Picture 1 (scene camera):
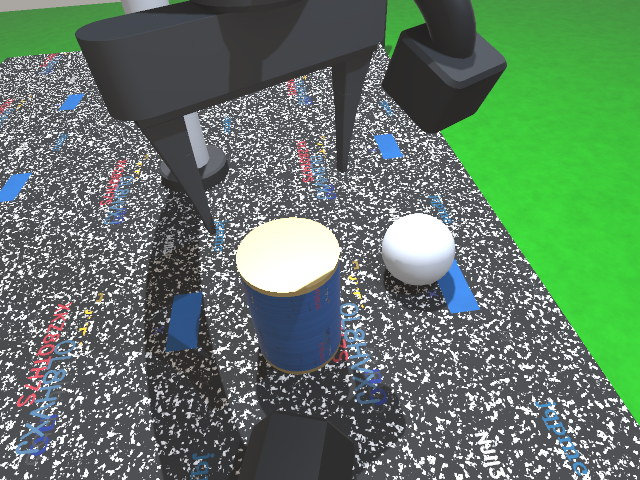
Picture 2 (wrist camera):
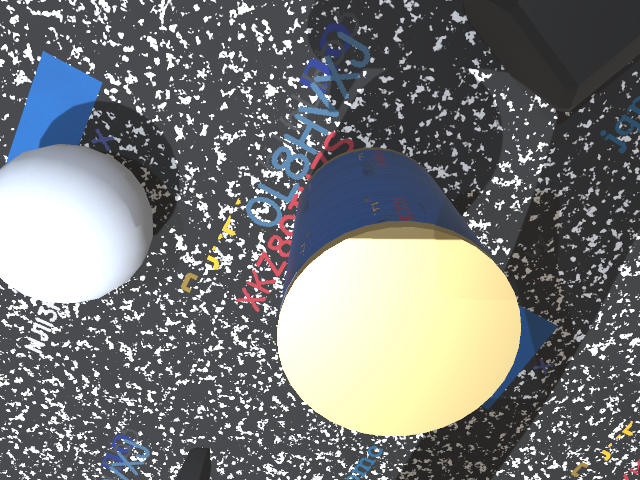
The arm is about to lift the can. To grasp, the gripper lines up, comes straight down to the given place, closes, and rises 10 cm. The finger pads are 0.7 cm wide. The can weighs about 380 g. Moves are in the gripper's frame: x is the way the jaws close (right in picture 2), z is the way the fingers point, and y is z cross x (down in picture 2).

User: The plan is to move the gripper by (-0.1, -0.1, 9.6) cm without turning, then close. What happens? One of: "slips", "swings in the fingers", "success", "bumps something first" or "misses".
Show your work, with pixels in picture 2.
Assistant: Open fingertips: (260, 268) and (499, 270)
Their height above the table: 6.3 cm
Way in: clear.
The fingers overlap it by 4.7 cm from their tips.
Width at the pads: 7.3 cm
Once gripped, the pads press on it head-on.
Weight: about 380 g
Center of mass: (380, 265), 0.3 cm horizontally from the middle of where it's gripped
The pads can hold that.
Answer: success
